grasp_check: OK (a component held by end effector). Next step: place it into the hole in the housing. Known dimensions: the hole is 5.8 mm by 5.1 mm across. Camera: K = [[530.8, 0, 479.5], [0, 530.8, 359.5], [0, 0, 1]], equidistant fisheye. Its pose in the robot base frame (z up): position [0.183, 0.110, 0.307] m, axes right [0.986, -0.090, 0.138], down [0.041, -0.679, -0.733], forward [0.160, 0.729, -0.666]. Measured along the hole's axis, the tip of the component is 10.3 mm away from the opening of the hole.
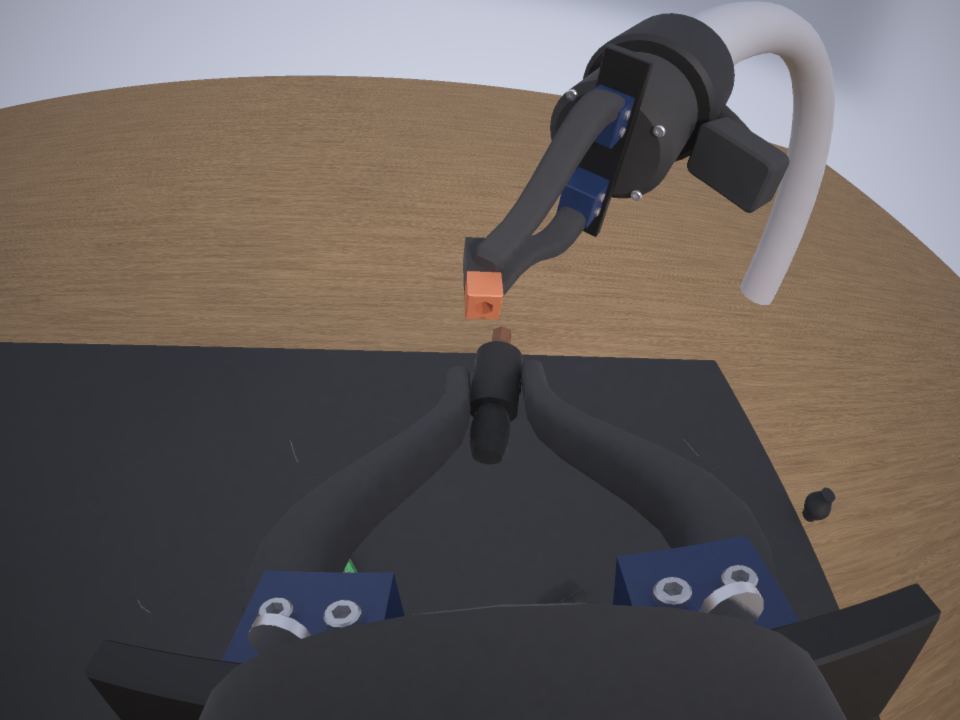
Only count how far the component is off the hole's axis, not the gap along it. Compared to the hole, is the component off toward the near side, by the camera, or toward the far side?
Toward the near side, 1.5 mm.
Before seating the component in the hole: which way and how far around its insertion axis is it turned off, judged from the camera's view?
counterclockwise 9°
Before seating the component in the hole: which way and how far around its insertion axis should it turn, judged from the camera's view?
clockwise 9°
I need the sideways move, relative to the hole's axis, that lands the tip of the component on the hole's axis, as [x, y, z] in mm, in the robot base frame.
[-4.1, 0.6, -2.4]
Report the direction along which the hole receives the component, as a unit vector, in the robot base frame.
[0.01, 0.98, 0.22]
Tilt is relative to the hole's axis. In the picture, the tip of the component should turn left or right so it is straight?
left
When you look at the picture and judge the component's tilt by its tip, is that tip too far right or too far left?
The tip is too far right.
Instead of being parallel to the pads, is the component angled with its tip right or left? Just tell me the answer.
right
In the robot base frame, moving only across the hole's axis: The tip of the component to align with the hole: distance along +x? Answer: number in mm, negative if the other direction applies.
-4.1
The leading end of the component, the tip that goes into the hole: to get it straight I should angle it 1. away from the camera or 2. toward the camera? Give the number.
2
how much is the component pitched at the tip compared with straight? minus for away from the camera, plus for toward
-2°
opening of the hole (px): [483, 308]
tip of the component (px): [502, 332]
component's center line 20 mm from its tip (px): [494, 394]
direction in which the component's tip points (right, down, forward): [0.12, -0.80, 0.59]
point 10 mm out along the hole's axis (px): [485, 336]
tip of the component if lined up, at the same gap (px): [485, 337]
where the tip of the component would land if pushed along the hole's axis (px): [499, 303]
